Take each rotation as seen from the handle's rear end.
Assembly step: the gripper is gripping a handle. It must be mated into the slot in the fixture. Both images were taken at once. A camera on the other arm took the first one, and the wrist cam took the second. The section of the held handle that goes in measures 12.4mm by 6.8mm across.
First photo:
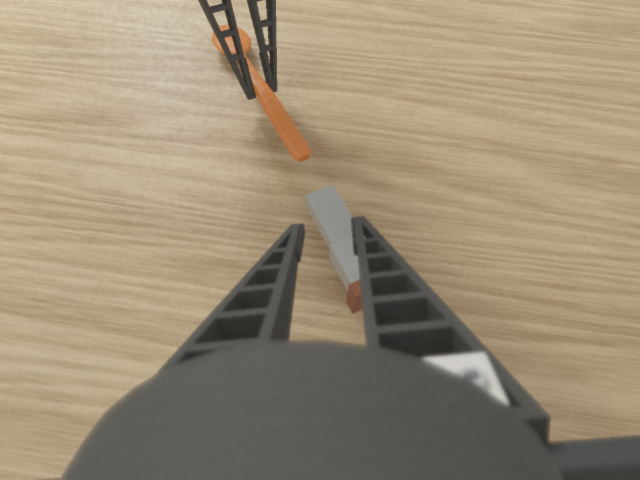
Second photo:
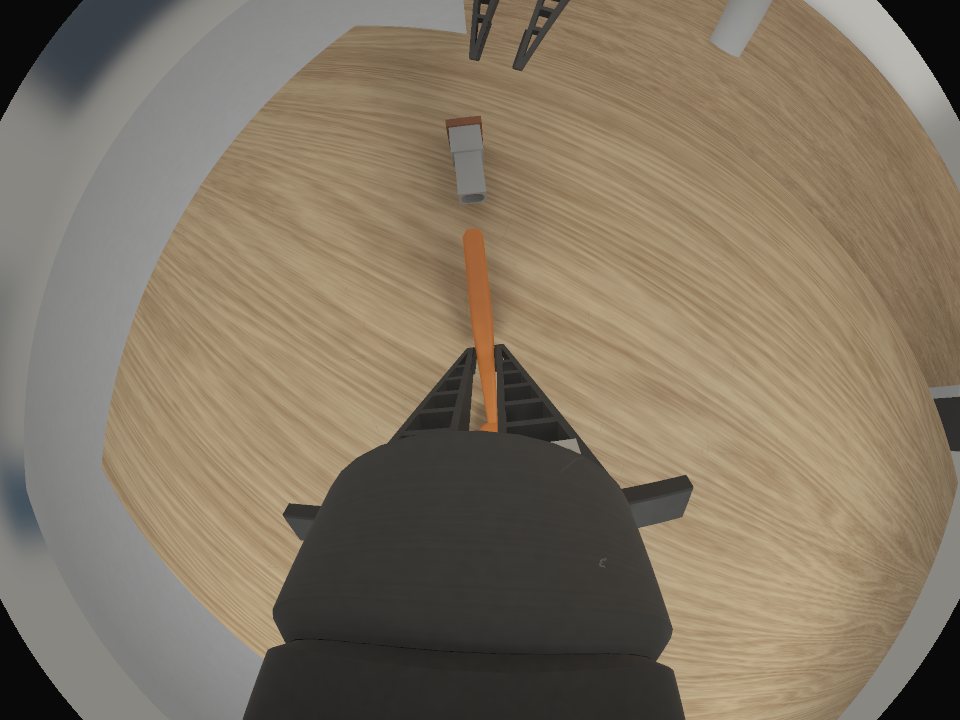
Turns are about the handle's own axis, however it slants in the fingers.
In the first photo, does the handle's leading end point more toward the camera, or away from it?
Toward
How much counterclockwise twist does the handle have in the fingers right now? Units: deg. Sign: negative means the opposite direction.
0.3
